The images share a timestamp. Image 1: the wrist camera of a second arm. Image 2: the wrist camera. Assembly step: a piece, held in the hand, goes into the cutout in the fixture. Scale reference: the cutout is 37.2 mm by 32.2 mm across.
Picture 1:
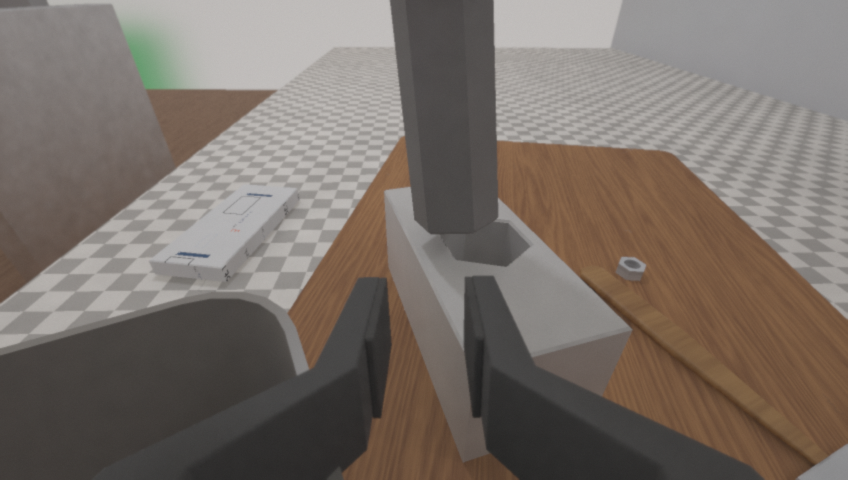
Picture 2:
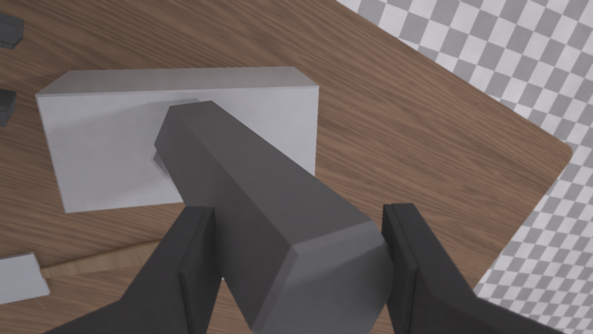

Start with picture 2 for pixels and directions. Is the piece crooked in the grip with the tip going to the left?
yes
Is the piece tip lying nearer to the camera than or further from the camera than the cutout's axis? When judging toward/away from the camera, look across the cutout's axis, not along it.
nearer
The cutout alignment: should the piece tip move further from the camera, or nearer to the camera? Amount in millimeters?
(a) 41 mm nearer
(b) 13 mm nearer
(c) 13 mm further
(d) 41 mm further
c
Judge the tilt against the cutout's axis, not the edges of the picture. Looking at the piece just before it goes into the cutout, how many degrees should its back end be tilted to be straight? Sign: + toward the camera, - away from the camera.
-3°
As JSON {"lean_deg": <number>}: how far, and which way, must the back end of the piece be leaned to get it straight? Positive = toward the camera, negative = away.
{"lean_deg": -3}
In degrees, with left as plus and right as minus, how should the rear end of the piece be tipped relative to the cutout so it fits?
+13°
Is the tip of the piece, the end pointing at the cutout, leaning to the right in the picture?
No
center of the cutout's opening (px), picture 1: [484, 238]
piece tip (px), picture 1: [455, 221]
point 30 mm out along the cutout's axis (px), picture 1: [492, 170]
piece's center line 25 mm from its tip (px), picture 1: [451, 156]
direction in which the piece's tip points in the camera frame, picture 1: [0.10, 0.92, 0.38]
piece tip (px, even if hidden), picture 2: [195, 136]
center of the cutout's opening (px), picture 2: [196, 156]
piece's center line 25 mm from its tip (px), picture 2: [212, 156]
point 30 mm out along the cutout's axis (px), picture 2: [198, 187]
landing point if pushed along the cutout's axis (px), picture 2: [194, 128]
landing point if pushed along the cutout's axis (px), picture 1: [454, 243]
